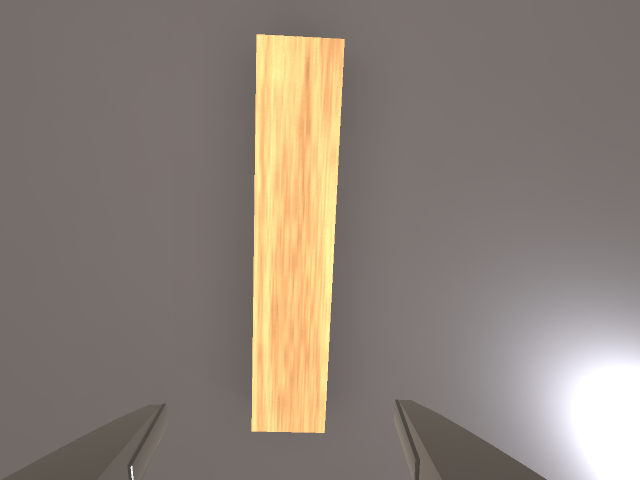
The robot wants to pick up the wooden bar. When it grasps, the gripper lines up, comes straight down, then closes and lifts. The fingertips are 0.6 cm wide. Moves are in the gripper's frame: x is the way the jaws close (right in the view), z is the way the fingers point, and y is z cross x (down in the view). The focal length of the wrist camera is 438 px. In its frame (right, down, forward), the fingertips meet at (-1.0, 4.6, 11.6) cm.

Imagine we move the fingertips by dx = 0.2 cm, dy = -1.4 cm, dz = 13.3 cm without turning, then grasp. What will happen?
It's held firmly, and lifts cleanly.
